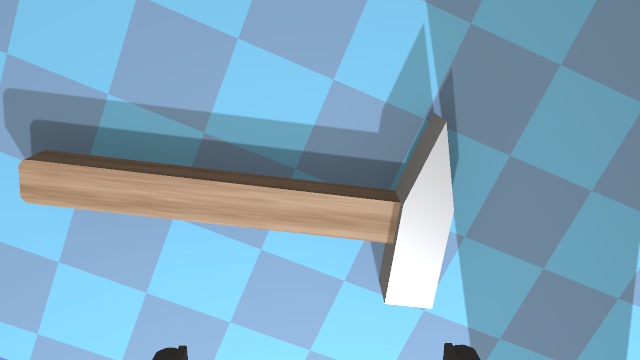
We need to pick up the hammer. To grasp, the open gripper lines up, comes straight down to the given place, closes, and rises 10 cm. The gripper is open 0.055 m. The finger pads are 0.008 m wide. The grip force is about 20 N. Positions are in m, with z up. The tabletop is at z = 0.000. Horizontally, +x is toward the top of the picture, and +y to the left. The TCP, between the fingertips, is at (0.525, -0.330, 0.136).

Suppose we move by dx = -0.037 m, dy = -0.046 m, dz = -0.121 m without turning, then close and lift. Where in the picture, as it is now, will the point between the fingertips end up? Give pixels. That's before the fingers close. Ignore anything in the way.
(412, 256)

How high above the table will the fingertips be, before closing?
0.014 m

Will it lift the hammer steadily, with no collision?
Yes.
